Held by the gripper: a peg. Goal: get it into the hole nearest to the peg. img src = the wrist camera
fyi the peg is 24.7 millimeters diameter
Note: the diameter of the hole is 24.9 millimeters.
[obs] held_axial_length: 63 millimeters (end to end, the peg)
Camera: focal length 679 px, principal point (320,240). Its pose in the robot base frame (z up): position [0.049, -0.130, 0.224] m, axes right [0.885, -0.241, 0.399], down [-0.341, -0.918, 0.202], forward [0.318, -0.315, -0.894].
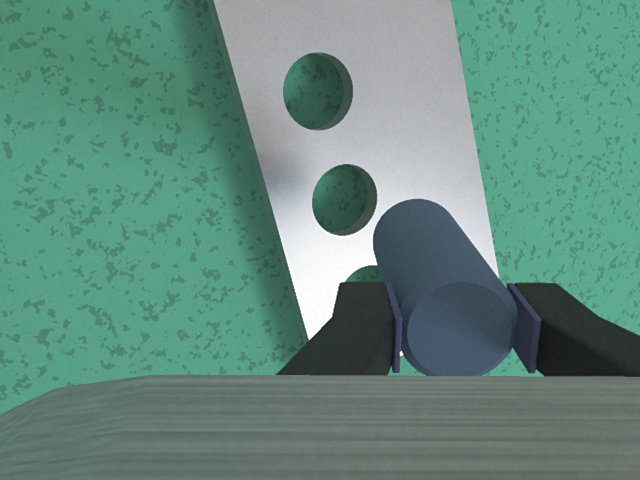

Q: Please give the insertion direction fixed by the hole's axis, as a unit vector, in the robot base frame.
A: [0.00, 0.00, -1.00]

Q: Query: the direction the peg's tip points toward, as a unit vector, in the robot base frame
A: [0.40, -0.03, -0.92]

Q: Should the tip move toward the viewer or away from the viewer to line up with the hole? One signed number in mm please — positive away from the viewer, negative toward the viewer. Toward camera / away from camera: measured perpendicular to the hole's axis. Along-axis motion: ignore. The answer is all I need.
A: -3

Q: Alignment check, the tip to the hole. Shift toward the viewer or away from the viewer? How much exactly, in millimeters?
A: 3 mm toward

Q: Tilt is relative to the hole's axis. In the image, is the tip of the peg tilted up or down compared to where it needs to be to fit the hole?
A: up

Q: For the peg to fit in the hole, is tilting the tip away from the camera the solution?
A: No

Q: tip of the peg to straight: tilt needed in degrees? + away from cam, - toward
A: -20°

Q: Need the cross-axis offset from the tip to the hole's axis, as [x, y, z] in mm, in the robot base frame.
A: [0.2, 4.7, 0.0]
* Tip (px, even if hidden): (414,238)
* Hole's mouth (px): (345,200)
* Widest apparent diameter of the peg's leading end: 73 px
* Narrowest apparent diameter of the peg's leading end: 68 px
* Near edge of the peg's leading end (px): (382,224)
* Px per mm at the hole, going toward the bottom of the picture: 2.9
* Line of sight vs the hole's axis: 27°
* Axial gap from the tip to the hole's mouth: 44 mm
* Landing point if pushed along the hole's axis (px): (347,213)
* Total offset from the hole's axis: 5 mm
